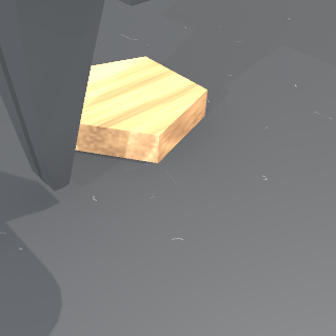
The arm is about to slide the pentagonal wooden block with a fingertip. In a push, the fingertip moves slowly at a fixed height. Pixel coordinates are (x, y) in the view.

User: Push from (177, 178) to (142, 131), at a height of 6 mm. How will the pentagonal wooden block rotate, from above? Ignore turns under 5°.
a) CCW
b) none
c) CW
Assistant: b

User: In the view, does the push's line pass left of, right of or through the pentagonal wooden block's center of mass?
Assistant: Through it

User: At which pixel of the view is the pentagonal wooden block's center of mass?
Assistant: (126, 105)
